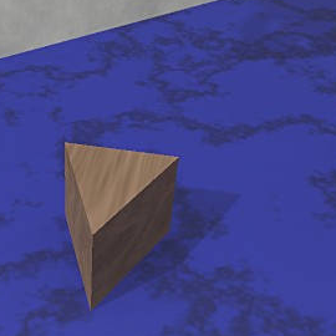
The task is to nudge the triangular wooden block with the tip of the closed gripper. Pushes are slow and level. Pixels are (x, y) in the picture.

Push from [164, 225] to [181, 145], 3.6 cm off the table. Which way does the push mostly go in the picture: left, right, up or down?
up

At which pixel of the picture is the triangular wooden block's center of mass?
[110, 213]

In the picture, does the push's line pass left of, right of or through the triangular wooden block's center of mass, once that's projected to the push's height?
Right of it

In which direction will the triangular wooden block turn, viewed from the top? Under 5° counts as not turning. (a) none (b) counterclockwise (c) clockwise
b
